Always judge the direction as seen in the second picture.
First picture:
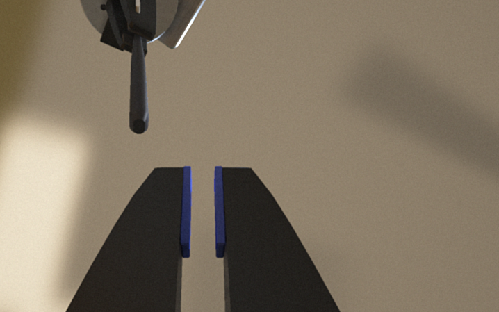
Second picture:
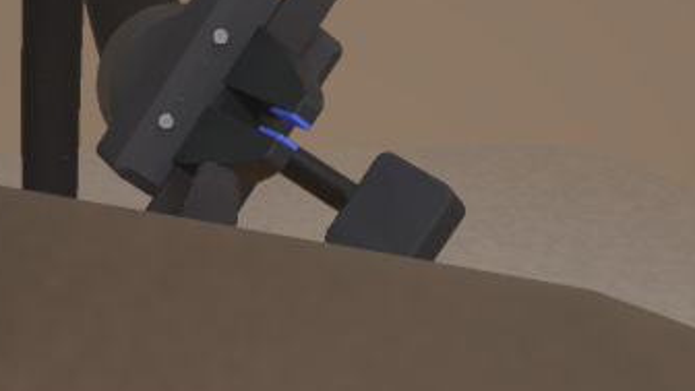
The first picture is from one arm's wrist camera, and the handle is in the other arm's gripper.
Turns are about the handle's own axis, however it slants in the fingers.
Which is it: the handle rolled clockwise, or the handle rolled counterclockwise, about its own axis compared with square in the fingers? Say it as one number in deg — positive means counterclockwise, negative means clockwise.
-21
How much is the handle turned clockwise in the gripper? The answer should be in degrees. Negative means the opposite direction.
21
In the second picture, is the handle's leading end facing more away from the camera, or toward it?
away
